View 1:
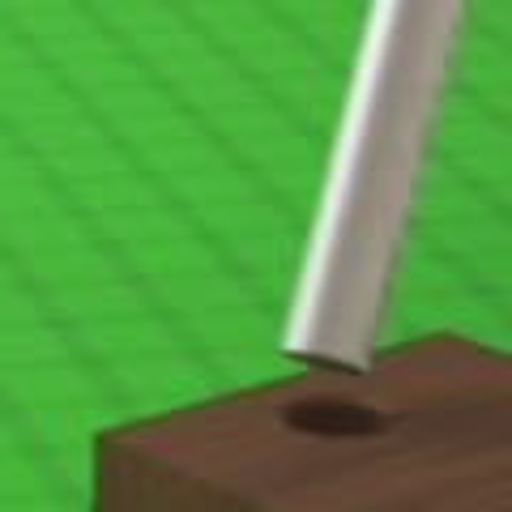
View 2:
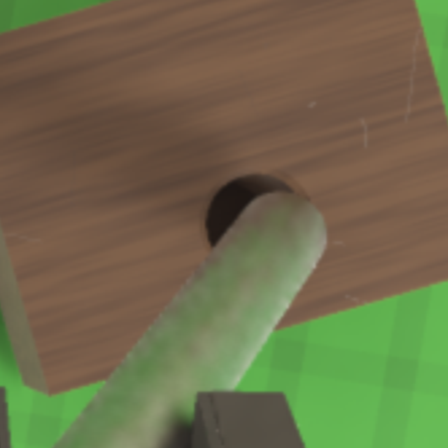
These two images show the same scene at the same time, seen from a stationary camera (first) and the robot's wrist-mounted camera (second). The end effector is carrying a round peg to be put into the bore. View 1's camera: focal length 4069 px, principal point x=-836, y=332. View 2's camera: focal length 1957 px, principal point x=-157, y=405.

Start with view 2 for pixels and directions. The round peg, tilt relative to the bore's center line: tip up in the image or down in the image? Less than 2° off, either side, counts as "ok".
Up

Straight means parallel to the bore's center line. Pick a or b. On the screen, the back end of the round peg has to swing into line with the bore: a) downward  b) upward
b

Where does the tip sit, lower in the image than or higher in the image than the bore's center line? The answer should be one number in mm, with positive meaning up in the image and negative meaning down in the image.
-1.3

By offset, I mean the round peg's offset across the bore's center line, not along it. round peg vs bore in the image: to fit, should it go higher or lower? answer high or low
high

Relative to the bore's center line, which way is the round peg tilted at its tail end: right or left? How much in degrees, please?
24° left

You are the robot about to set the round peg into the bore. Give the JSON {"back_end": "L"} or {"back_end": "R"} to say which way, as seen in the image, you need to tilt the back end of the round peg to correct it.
{"back_end": "R"}
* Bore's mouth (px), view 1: x=339, y=415
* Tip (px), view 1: x=322, y=362
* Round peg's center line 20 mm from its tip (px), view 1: x=374, y=166
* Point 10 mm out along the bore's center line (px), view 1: x=344, y=319
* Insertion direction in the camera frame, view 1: [0.06, 0.94, 0.35]
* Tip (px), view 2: x=282, y=234
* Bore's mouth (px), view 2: x=257, y=223
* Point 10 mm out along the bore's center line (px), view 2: x=279, y=218
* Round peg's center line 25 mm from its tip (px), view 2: x=218, y=320
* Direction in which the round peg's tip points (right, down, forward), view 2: [0.41, -0.38, 0.83]
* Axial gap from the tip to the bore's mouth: 5.3 mm
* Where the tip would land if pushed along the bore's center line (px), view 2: x=270, y=236
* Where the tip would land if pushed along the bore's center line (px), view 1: x=320, y=412

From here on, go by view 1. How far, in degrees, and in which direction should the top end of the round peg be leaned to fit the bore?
12° to the left

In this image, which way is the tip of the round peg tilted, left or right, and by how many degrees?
Left, 12 degrees

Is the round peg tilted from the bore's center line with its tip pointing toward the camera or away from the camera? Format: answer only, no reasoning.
Toward
